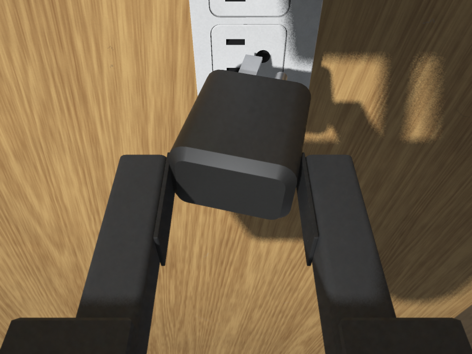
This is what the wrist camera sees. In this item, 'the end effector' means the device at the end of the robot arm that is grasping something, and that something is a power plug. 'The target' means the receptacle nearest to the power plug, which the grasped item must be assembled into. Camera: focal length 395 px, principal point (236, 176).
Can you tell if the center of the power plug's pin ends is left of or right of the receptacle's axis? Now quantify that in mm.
Right, 6.5 mm
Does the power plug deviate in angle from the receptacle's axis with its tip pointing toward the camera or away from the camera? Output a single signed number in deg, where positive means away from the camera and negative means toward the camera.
2
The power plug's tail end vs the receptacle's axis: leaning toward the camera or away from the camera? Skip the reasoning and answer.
Toward
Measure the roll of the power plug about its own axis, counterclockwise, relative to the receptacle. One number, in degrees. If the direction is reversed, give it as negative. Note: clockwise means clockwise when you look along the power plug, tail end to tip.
-3
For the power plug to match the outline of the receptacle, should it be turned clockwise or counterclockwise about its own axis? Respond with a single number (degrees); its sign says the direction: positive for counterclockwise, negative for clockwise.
3
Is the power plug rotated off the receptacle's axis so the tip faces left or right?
Right
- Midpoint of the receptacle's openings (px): (248, 56)
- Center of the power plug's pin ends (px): (266, 74)
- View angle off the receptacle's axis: 31°
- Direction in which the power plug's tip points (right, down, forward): [0.22, -0.71, 0.67]
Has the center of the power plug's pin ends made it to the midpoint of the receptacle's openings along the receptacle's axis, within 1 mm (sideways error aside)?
No
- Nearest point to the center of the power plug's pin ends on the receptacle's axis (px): (248, 74)
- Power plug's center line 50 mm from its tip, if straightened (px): (274, 170)
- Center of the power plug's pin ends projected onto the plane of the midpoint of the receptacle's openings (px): (264, 55)
